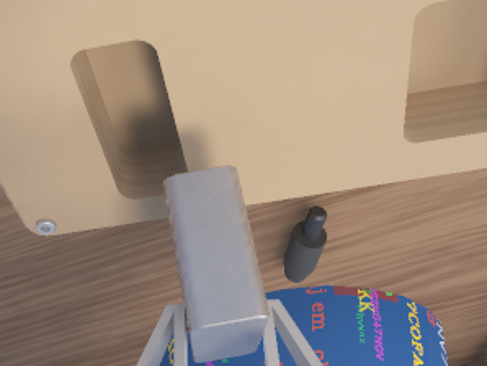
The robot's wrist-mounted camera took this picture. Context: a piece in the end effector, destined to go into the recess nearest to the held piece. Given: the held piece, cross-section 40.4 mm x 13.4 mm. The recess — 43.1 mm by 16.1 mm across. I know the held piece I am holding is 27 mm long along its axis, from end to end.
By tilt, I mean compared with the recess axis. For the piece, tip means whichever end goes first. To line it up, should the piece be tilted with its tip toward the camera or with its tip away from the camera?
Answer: Tilt it 18.4° with its tip away from the camera.
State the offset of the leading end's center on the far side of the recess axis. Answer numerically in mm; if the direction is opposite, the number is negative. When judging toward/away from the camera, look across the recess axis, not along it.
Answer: 11.5
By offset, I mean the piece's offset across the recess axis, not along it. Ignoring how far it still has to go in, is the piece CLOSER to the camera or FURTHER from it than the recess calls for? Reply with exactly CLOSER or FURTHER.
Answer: FURTHER
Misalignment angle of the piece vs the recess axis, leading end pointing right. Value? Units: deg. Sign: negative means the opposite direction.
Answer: -6.3
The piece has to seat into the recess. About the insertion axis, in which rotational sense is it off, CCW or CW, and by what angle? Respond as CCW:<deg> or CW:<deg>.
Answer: CW:5.8
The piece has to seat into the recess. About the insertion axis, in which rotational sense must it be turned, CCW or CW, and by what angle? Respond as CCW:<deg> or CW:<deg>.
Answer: CCW:5.8
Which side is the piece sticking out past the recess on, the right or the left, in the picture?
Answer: right
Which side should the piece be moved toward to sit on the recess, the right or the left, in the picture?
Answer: left
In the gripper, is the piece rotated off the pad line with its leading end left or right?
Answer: Left
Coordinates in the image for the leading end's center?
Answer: (201, 208)
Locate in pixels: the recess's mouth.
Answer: (135, 129)
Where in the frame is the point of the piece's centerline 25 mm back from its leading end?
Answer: (225, 330)
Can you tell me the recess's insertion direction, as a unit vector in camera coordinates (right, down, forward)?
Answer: [-0.05, -0.76, 0.65]
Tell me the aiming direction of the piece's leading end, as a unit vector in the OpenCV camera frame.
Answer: [-0.17, -0.91, 0.37]
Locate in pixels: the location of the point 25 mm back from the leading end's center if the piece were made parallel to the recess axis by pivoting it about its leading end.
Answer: (211, 317)
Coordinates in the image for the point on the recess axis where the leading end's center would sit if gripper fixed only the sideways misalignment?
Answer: (136, 174)
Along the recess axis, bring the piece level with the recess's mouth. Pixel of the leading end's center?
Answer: (196, 163)
